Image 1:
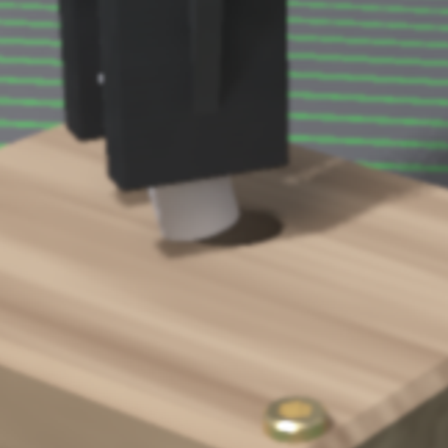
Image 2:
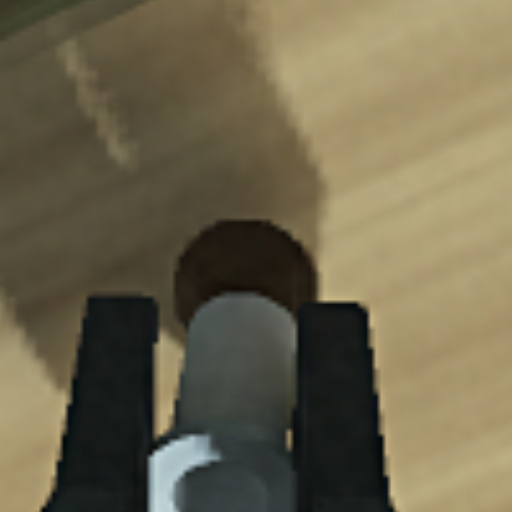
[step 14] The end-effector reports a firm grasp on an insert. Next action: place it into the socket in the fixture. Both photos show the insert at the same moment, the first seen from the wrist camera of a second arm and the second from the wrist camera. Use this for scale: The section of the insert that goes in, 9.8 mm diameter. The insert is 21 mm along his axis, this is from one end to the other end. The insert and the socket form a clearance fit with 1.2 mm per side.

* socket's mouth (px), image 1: [234, 225]
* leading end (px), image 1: [200, 222]
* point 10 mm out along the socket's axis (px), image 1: [232, 152]
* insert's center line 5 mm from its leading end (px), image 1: [189, 186]
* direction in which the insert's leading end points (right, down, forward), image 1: [0.15, 0.90, 0.41]
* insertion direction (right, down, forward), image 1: [-0.06, 0.92, 0.38]
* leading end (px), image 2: [244, 339]
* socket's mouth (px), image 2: [244, 287]
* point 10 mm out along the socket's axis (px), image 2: [244, 335]
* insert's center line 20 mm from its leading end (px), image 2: [222, 487]
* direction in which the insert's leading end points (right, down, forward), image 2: [0.03, -0.64, 0.77]
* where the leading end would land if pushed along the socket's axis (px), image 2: [244, 333]
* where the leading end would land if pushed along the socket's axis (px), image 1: [200, 231]

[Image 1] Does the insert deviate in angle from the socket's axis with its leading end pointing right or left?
right

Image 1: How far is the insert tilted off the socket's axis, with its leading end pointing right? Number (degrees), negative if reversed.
+12

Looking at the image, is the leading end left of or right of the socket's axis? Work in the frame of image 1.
left

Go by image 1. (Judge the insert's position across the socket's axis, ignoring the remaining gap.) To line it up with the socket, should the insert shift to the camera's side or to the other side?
the other side

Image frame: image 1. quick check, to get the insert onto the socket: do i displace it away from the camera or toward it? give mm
away from the camera, 1.5 mm
